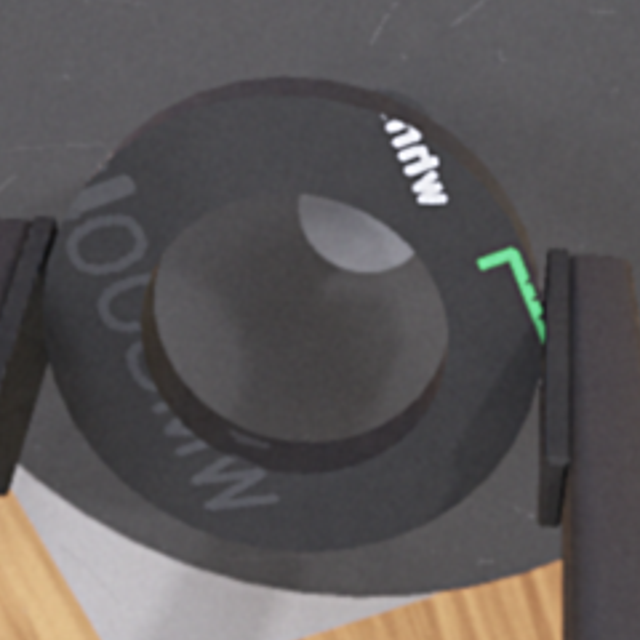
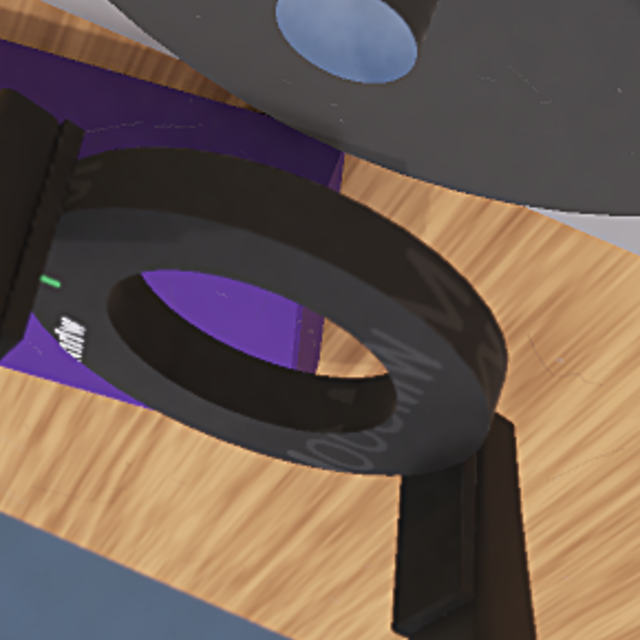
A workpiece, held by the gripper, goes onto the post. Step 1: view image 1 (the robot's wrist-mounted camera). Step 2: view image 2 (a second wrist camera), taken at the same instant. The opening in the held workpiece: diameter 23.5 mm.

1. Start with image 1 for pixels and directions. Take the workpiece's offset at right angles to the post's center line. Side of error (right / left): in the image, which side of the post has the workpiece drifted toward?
Left
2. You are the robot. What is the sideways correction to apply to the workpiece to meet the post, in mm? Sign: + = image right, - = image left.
+3 mm
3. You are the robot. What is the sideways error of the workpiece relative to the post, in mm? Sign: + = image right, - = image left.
-3 mm
